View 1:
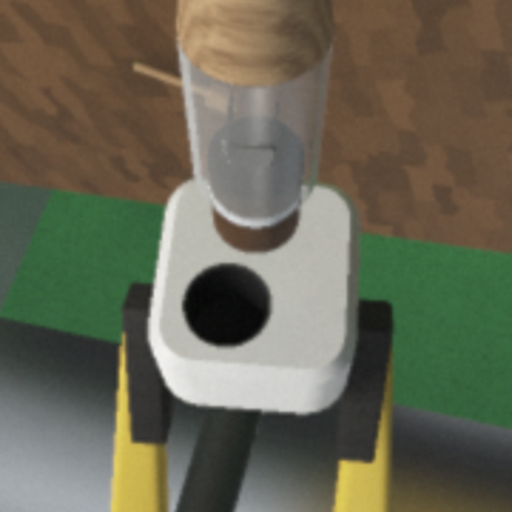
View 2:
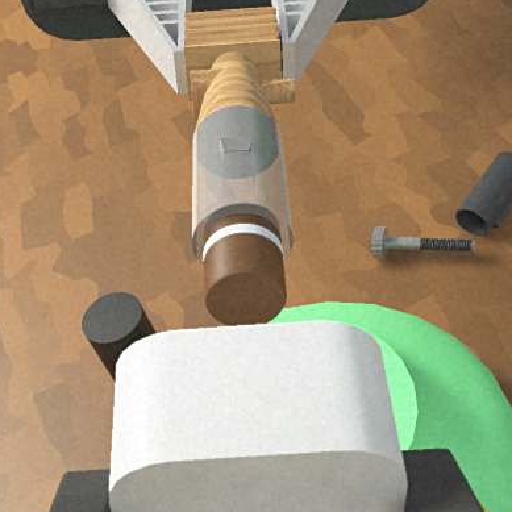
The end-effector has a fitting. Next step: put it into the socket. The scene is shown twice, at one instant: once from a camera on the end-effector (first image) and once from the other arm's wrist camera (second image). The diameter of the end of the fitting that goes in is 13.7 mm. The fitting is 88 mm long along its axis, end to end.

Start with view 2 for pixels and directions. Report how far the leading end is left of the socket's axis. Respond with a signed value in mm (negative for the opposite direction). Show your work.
Leading end at (245, 301), socket at (216, 376)
Gap along the axis ≈ 20.9 mm
Pushed straight in, it lands at (252, 404)
Its miss has a component of 34.9 px right
Scale that way ≈ 6.85 px/mm
Offset = 34.9 / 6.85 = 5.1 mm
=> -5.1
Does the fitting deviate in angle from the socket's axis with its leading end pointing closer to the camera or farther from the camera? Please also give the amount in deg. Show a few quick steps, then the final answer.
Leading end at (245, 301)
50 mm back along its center line: (236, 128)
If it were straight, that would be at (232, 119)
The difference has a component of 8.5 px farther from the camera
At about 4.04 px/mm, that's 8.5 / 4.04 = 2.1 mm
Its tail end leans asin(2.1 / 50) = 2° that way, so its leading end points closer to the camera
=> 2 degrees closer
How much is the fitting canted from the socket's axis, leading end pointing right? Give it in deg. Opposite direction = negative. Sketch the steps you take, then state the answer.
Leading end at (245, 301)
50 mm back along its center line: (236, 128)
If it were straight, that would be at (232, 119)
The difference has a component of 3.5 px right
At about 4.94 px/mm, that's 3.5 / 4.94 = 0.7 mm
Its tail end leans asin(0.7 / 50) = 1° that way, so its leading end points left
=> -1
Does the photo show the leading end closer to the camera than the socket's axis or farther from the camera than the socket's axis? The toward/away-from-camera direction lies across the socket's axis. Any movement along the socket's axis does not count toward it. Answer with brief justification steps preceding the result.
View 2: leading end at (245, 301), socket at (216, 376)
View 1: leading end at (256, 216), socket at (227, 304)
Let g be the gap along the axis, d the offset away from view 2's camera, and s the offset to the right in view 2
s ≈ 5.1 mm
In view 2 it looks 12.1 mm out along the axis: 0.79 g - 0.62 d + 0.02 s = 12.1
In view 1 it looks 12.9 mm out along the axis: 0.36 g + 0.91 d - 0.2 s = 12.9
Solving: g = 20.8 mm, d = 7.1 mm
=> Farther
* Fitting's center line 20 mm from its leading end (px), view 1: (255, 146)
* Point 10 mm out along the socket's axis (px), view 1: (224, 283)
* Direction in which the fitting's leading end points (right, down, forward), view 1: [0.00, 0.47, 0.88]
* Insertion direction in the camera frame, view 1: [0.02, 0.44, 0.90]
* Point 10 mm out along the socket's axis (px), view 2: (214, 323)
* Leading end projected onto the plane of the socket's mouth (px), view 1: (258, 268)
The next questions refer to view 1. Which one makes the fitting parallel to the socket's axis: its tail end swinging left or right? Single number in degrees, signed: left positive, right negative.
1
